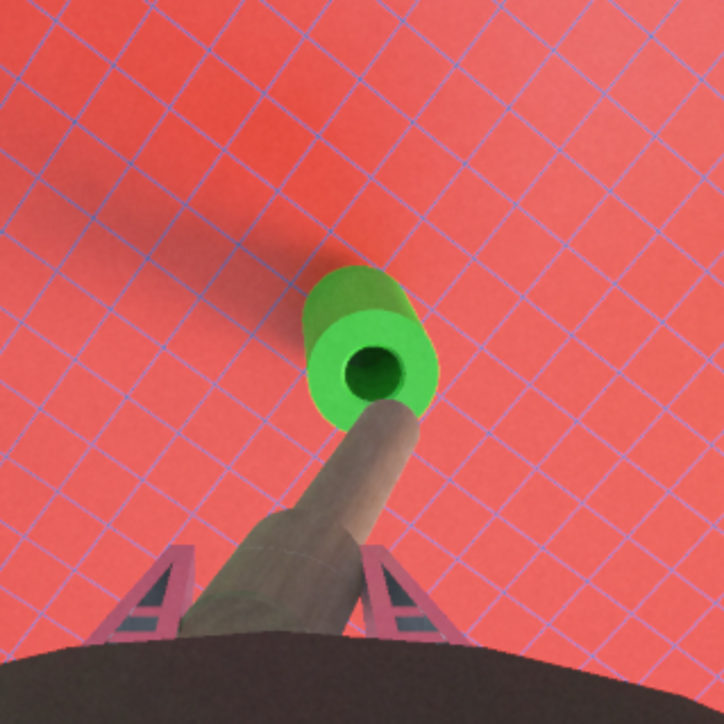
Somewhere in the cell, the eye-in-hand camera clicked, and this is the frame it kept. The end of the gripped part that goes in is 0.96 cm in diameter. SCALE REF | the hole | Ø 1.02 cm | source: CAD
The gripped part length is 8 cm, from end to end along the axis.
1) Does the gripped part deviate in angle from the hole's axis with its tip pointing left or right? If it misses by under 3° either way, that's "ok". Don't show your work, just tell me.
Right

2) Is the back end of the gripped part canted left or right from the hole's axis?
Left

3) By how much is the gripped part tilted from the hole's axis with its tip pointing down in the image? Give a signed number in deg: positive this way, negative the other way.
1

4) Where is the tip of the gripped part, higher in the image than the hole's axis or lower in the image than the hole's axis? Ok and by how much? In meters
0.0000 m
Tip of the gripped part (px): [388, 429]
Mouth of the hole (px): [373, 374]
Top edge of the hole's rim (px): [373, 346]
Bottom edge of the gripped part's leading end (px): [387, 459]
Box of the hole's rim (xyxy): [344, 346, 401, 402]
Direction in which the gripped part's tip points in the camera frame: [0.25, -0.31, 0.92]
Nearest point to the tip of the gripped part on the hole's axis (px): [389, 429]
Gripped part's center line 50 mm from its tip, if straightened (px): [426, 556]
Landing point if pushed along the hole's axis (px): [372, 374]
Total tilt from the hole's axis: 14°
